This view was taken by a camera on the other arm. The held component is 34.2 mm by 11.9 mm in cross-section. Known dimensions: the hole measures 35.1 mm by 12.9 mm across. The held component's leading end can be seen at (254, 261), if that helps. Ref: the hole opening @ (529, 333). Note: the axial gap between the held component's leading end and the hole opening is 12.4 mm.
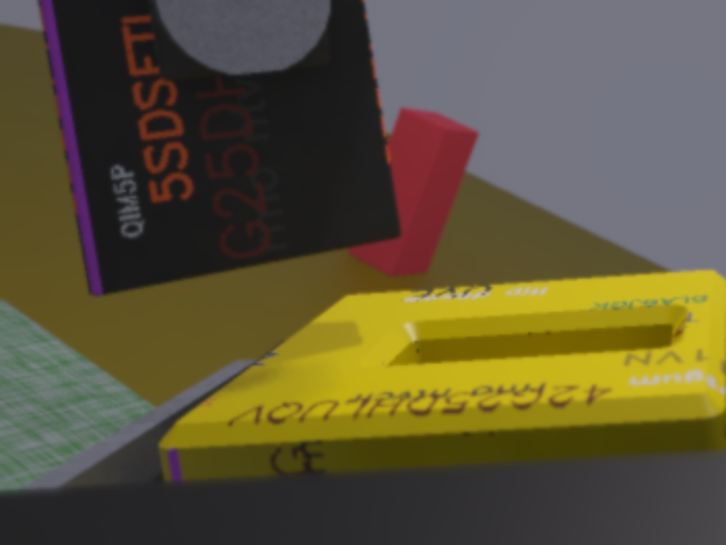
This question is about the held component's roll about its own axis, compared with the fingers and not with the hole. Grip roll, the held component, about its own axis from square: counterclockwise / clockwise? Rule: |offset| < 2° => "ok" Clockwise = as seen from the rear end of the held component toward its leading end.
Clockwise
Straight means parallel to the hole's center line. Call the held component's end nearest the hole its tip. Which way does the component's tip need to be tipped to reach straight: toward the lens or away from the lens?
Away from the lens, by 5.1°.
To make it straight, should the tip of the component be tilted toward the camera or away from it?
The tip should be tilted 5.1° away from the camera.
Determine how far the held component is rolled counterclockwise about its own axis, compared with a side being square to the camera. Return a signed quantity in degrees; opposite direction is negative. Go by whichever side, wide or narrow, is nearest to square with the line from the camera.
0.8
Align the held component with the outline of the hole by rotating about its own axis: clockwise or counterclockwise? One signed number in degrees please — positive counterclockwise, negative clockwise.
-29.7
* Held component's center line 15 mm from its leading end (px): (234, 140)
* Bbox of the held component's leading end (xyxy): [88, 230, 403, 298]
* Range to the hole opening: 12.2 cm
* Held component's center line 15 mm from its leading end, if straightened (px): (236, 140)
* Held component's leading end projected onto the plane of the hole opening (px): (268, 358)
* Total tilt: 5.4°
